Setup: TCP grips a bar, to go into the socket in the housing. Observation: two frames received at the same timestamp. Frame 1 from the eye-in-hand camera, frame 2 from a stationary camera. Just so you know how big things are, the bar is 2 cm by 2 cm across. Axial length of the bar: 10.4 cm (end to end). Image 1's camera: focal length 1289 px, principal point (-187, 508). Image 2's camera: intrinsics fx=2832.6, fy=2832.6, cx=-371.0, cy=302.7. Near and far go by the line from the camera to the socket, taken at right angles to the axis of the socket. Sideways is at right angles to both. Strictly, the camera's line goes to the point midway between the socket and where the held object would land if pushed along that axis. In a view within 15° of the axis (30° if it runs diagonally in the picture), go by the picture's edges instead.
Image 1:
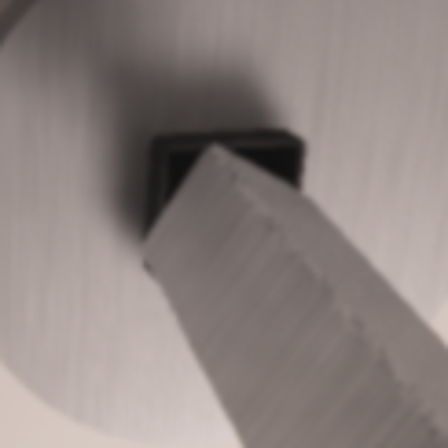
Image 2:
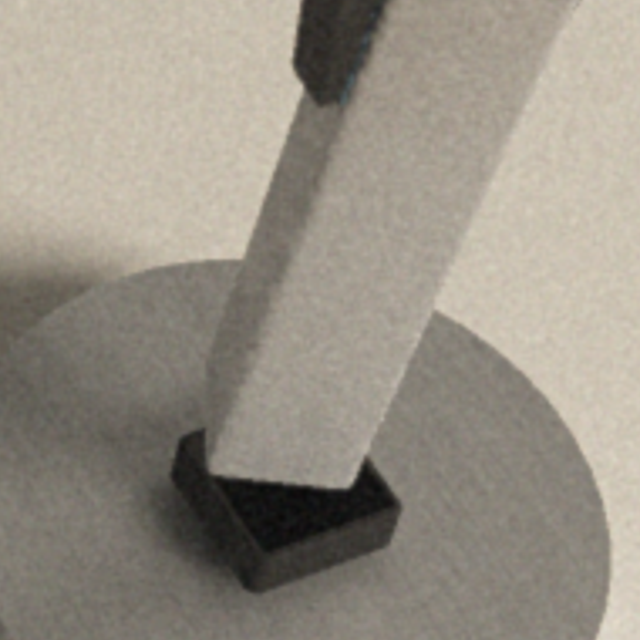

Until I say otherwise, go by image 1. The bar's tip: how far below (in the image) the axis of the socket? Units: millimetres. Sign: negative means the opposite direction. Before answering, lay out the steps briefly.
Tip at (225, 226), socket at (228, 212)
Gap along the axis ≈ 13.3 mm
Pushed straight in, it lands at (204, 208)
Its miss has a component of 4.5 px up in the image
Scale that way ≈ 5.99 px/mm
Offset = 4.5 / 5.99 = 0.8 mm
Answer: -0.8
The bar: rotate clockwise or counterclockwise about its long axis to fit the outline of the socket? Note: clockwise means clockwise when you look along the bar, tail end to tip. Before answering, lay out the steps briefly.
Across its tip, its midline runs from (188, 279) to (264, 171)
Matched to the socket, that would run from (218, 286) to (232, 164)
So it's rolled about 30° clockwise
Answer: counterclockwise
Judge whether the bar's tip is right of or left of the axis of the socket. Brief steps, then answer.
Tip at (225, 226), socket at (228, 212)
Gap along the axis ≈ 13.3 mm
Pushed straight in, it lands at (204, 208)
Its miss has a component of 24.8 px left
Scale that way ≈ 5.96 px/mm
Offset = 24.8 / 5.96 = 4.2 mm
Answer: left
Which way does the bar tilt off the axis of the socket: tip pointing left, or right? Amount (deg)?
1° right
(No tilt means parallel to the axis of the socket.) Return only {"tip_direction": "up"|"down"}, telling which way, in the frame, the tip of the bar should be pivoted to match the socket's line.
{"tip_direction": "down"}
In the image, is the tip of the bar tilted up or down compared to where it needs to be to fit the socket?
up
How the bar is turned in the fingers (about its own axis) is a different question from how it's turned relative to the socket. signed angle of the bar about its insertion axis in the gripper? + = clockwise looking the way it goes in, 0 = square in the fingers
+30°
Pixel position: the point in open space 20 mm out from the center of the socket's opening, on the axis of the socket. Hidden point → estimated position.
(263, 242)
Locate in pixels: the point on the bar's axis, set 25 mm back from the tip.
(267, 286)
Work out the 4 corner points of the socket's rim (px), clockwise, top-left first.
(168, 150), (300, 144), (285, 272), (160, 277)
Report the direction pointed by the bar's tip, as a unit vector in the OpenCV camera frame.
[0.03, -0.52, 0.85]
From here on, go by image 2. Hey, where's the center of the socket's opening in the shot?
(290, 472)
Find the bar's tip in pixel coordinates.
(278, 420)
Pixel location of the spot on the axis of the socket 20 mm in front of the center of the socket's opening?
(316, 386)
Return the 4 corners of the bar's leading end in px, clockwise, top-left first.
(206, 352), (349, 368), (352, 490), (206, 473)
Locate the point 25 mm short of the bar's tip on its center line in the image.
(319, 320)
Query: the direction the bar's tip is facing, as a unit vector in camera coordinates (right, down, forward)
[-0.02, 0.56, 0.83]
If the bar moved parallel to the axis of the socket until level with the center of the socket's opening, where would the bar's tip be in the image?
(261, 476)
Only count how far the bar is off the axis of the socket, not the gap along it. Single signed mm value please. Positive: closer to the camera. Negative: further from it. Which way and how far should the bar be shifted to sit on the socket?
-2.2
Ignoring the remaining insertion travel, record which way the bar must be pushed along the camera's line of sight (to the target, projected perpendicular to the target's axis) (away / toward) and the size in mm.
Away, 2.2 mm
